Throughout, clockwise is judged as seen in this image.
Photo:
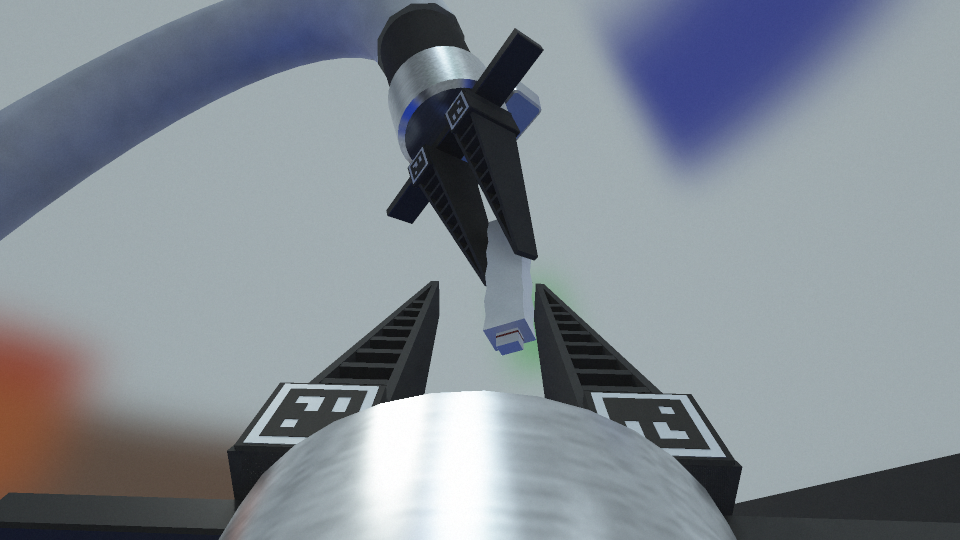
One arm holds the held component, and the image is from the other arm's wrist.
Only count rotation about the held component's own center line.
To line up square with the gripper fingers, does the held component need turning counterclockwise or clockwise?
counterclockwise
